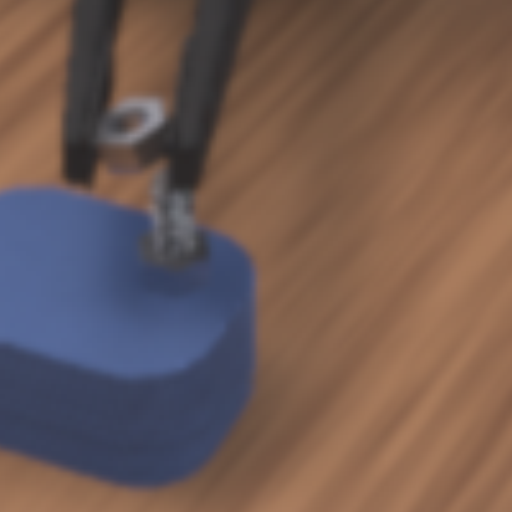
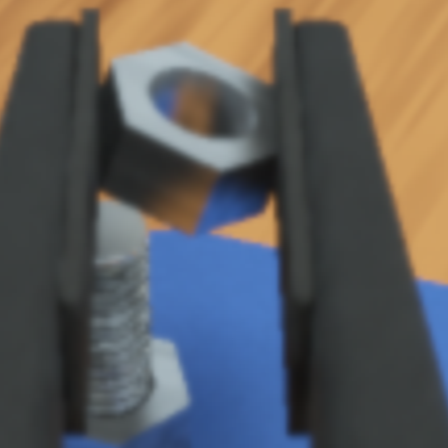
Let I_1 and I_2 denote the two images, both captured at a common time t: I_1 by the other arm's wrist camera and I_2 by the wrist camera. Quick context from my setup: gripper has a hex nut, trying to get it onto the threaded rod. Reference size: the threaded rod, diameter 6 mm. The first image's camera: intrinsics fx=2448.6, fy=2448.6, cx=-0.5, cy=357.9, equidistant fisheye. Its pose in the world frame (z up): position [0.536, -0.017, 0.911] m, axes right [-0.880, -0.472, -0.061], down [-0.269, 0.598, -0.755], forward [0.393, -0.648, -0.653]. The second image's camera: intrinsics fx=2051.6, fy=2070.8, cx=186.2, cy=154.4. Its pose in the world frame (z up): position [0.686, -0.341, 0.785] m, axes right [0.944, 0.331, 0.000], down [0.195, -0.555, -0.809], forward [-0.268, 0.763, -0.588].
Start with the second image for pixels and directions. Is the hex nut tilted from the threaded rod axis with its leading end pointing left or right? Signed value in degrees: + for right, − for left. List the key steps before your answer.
Leading end at [173, 174]
10 mm back along its center line: [231, 31]
If it were straight, that would be at [172, 21]
The difference has a component of 58.9 px right
At about 18.8 px/mm, that's 58.9 / 18.8 = 3.1 mm
Its rear end leans asin(3.1 / 10) = 18° that way, so its leading end points left
Answer: -18
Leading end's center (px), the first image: [140, 152]
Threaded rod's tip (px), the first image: [172, 178]
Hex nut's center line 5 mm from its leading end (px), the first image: [128, 122]
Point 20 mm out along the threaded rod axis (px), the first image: [170, 55]
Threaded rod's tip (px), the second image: [98, 229]
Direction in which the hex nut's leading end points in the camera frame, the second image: [-0.31, 0.76, 0.57]
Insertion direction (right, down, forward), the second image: [0.00, 0.81, 0.59]
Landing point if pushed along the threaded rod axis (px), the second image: [173, 231]
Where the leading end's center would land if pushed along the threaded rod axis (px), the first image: [141, 176]
